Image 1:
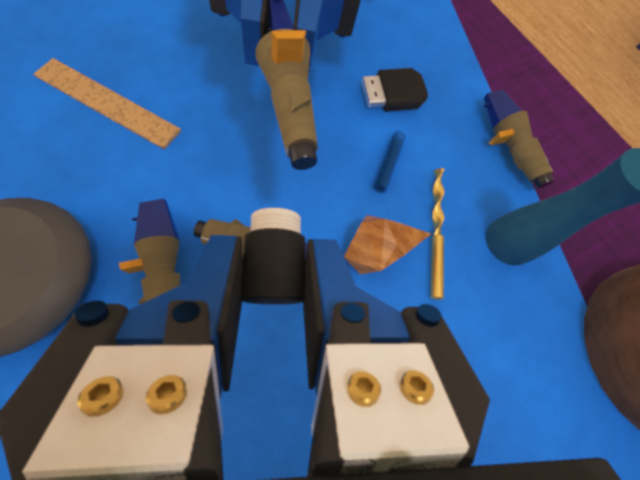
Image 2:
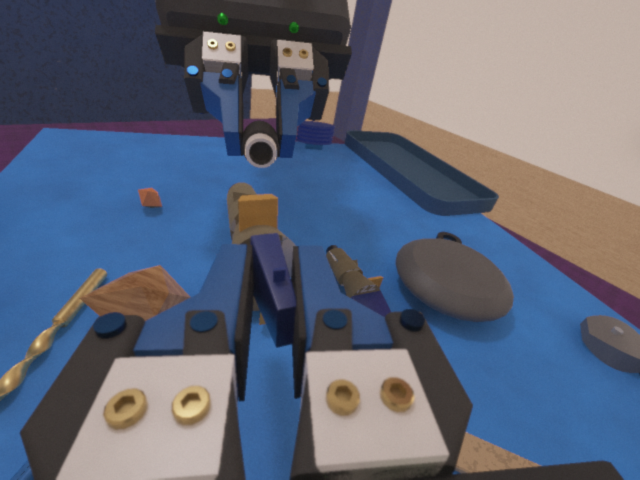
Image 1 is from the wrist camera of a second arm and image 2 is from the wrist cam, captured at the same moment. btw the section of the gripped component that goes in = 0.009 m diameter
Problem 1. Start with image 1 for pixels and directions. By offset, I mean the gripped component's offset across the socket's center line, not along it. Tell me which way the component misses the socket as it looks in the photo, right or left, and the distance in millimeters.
Right, 8.3 millimeters

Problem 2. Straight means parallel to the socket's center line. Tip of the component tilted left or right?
Right

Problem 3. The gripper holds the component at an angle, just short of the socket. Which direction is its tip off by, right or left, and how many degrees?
Right, 10 degrees

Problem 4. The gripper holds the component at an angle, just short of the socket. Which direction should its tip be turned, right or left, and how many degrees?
Left, 10 degrees

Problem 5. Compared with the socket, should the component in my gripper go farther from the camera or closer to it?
It should go closer to the camera.

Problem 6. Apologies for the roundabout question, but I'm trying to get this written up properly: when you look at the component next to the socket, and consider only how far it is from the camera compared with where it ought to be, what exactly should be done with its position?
Move it closer to the camera
